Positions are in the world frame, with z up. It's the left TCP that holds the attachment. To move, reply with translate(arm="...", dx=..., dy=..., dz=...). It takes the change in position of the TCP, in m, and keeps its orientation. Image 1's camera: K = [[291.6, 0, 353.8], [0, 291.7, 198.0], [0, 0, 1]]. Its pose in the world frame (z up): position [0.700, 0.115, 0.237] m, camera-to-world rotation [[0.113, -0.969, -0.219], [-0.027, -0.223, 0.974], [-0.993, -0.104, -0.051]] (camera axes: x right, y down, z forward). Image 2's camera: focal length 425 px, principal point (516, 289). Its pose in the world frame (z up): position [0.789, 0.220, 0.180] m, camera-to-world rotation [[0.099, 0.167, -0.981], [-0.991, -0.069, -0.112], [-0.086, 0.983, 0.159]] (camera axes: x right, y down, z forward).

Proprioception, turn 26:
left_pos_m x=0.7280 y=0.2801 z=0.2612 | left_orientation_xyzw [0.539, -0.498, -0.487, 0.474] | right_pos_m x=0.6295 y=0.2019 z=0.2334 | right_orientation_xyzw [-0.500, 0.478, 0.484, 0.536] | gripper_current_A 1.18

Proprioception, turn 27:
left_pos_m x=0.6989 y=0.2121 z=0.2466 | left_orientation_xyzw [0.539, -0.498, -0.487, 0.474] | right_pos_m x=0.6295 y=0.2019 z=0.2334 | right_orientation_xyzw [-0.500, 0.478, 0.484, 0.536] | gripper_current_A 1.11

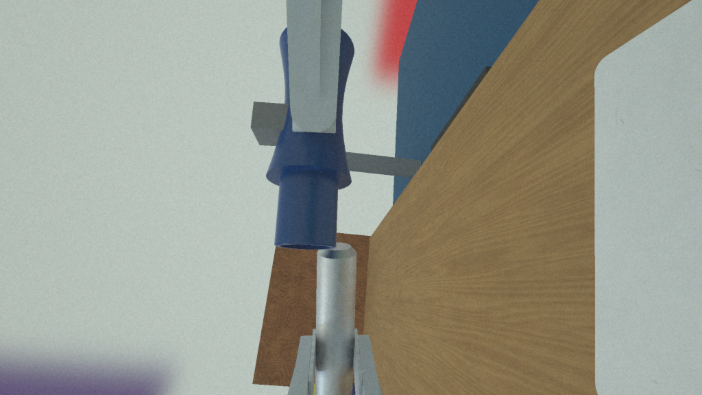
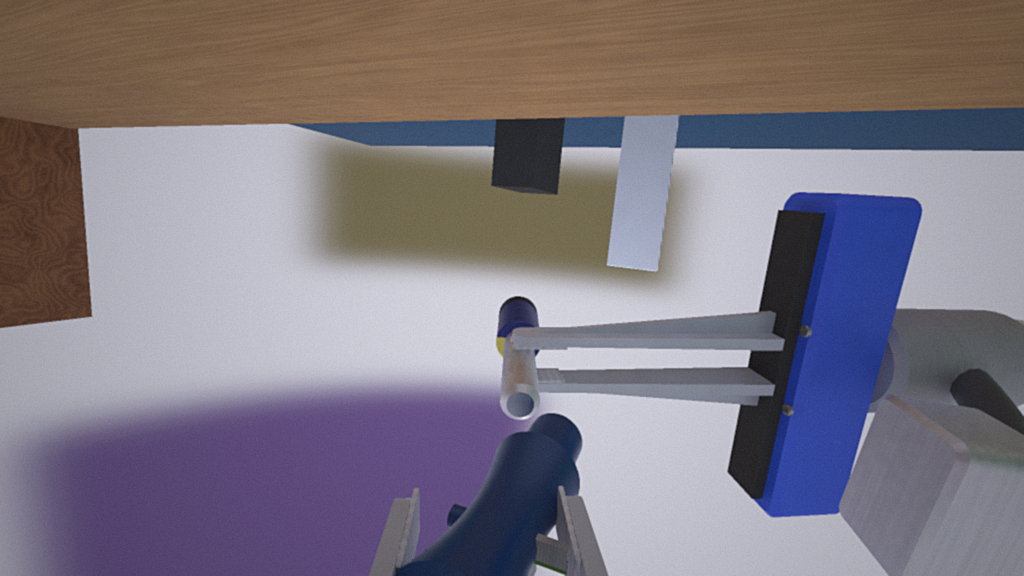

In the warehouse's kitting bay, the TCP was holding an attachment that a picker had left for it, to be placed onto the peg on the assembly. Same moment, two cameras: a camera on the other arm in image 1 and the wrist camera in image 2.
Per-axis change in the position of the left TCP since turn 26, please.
x=-0.0291 y=-0.0680 z=-0.0146

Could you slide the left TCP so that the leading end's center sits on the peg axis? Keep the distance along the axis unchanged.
translate(arm="left", dx=-0.0004, dy=0.0119, dz=-0.0085)
